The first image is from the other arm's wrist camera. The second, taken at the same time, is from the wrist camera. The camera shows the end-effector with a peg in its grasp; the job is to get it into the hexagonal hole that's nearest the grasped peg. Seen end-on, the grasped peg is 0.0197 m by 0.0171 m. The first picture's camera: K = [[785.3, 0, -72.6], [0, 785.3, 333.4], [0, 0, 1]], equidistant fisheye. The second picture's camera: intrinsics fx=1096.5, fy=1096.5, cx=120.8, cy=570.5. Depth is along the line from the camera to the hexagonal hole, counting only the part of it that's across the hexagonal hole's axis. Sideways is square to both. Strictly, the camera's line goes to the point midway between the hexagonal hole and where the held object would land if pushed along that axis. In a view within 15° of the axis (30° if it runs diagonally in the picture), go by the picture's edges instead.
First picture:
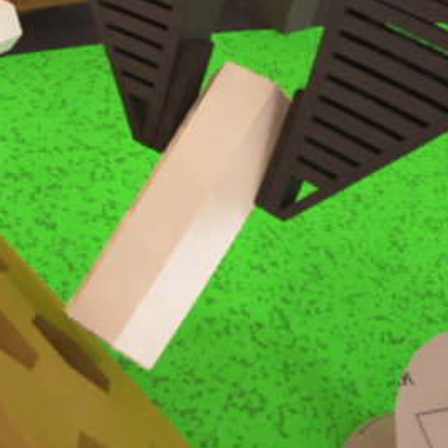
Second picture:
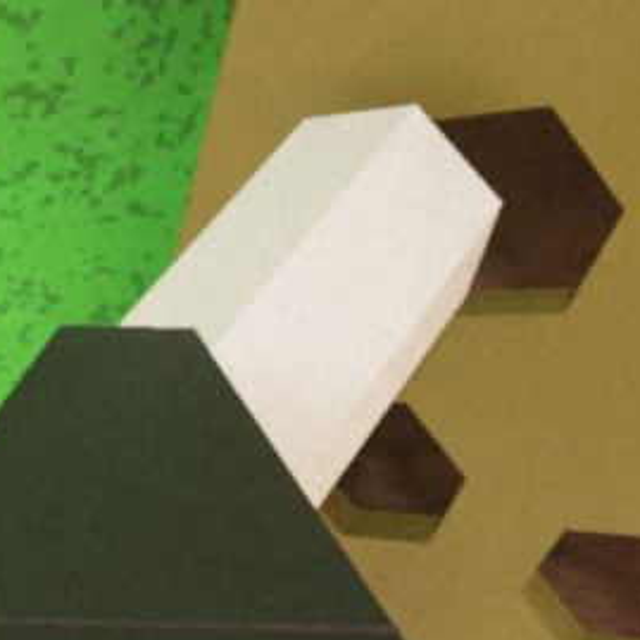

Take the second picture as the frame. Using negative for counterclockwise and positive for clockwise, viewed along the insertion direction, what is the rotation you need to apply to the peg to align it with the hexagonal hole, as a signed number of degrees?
+3°
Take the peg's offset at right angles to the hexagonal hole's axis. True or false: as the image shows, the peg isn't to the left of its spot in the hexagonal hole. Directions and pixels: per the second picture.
False
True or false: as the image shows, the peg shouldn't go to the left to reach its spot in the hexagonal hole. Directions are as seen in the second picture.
True
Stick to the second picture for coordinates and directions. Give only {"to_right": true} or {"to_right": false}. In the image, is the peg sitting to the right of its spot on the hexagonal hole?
{"to_right": false}
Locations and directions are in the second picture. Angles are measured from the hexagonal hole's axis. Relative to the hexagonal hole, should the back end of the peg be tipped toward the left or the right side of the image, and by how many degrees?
Toward the right side, 4 degrees
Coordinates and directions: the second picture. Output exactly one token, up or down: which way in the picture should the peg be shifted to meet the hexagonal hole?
down
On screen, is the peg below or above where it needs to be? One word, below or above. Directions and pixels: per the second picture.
above
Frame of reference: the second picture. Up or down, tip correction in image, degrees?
Down 12°
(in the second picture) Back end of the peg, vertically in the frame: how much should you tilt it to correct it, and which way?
12°, up
